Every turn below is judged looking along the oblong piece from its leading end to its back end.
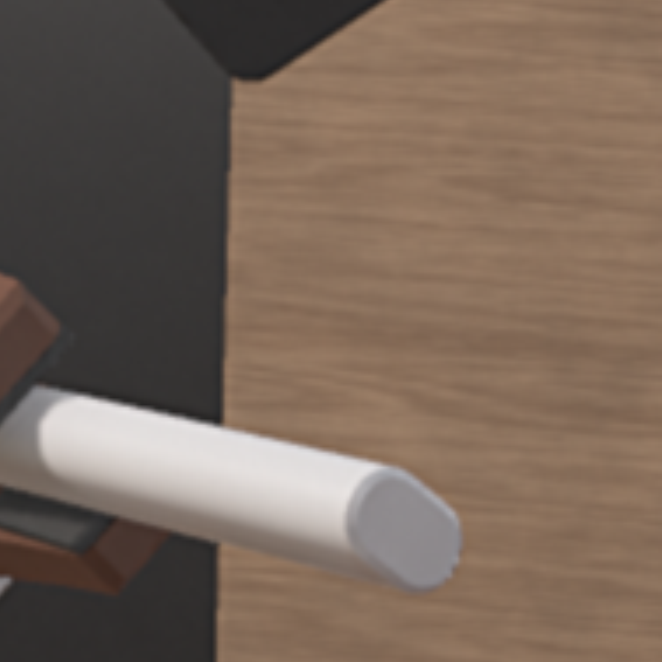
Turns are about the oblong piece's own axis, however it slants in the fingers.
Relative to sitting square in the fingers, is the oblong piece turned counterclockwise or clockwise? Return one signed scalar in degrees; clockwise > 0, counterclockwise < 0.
-8
